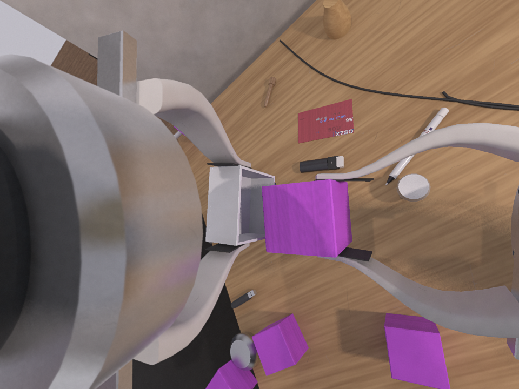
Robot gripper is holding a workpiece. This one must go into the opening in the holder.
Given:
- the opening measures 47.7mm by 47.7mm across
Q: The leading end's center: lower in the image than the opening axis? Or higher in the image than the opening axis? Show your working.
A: Leading end at (278, 215), opening at (258, 205)
Gap along the axis ≈ 9.3 mm
Pushed straight in, it lands at (268, 215)
Its miss has a component of 8.8 px toward the bottom of the picture
Scale that way ≈ 1.3 px/mm
Offset = 8.8 / 1.3 = 6.8 mm
So: Lower
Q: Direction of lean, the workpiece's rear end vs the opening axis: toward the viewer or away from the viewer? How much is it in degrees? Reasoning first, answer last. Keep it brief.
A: If it were straight, the workpiece would be seen about 66° from end-on
It's seen about 61° from end-on
Its rear end leans 66 - 61 = 5° toward the viewer, so its leading end points away from the viewer
So: 5 deg toward
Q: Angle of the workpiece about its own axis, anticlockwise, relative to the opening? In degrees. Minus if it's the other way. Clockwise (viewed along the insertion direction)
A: 5
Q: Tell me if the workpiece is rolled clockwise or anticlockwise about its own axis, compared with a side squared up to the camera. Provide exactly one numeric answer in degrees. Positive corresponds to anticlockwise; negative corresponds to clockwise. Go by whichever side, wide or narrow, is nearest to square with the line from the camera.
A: 5
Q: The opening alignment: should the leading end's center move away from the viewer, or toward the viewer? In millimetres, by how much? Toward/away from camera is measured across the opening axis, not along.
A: 16.2 mm toward
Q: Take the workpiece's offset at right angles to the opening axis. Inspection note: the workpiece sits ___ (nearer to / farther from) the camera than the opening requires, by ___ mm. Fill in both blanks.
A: Farther from, 16.2 mm
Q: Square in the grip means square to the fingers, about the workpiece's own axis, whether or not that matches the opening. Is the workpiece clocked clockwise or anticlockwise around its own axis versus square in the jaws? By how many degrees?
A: 6 deg clockwise
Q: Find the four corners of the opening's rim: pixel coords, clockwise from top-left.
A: (242, 168), (273, 178), (271, 235), (238, 242)
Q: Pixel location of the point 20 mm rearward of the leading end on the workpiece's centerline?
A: (302, 215)
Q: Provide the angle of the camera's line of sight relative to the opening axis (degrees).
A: 60
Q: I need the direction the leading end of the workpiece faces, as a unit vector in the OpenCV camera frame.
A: [-0.85, 0.08, 0.53]
